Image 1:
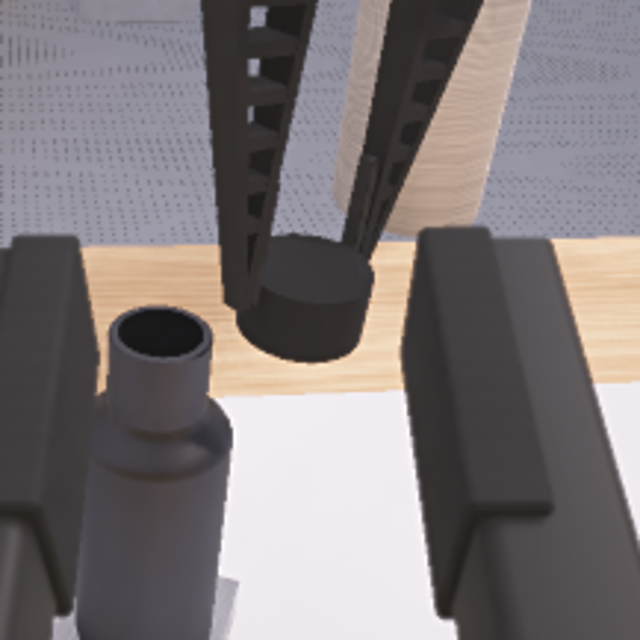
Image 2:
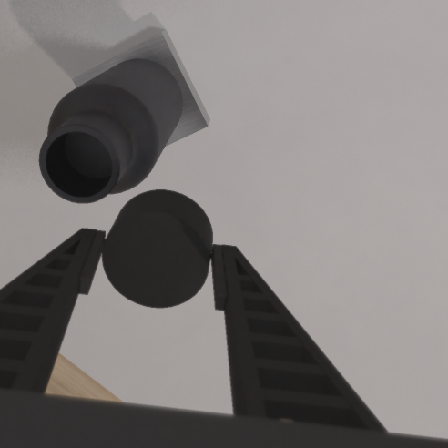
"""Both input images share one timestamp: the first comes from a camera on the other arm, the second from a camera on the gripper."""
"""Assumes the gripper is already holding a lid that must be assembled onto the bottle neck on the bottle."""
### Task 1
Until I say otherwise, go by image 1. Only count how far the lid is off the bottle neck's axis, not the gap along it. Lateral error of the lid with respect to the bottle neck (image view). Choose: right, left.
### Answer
Right

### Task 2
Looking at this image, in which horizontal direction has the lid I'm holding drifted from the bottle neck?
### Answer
To the right.

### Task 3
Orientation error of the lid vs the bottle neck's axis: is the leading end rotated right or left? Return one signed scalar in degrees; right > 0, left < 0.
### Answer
-2

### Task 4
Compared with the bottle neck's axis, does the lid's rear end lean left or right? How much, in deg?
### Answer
Right, 2 degrees

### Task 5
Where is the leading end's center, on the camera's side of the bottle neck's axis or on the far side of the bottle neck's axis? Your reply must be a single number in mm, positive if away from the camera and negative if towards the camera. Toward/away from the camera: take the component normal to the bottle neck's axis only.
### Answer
+7.1

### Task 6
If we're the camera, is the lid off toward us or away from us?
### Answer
away from us
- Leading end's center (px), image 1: (298, 326)
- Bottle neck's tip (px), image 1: (161, 332)
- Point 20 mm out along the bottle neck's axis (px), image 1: (165, 252)
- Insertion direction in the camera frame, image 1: [-0.06, 0.82, 0.56]
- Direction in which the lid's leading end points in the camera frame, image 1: [-0.09, 0.81, 0.58]
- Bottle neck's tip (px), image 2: (78, 165)
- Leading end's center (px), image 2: (163, 235)
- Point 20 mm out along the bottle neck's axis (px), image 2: (55, 188)
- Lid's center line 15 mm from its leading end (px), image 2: (155, 260)
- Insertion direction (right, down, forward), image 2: [0.12, -0.33, 0.94]
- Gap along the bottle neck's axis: 0.7 mm
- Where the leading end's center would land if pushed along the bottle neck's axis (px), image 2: (163, 234)
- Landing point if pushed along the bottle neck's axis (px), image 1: (297, 328)

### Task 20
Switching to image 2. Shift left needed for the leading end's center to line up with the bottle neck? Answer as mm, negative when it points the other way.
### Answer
+23.5

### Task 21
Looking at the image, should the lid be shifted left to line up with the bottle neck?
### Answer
Yes
